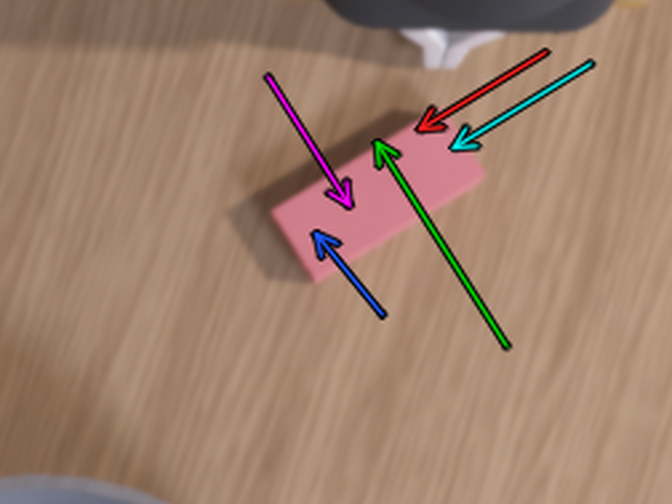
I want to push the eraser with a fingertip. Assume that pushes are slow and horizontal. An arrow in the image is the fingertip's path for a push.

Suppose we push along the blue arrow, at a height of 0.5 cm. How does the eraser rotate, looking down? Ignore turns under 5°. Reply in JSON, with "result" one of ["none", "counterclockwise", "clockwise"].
{"result": "clockwise"}
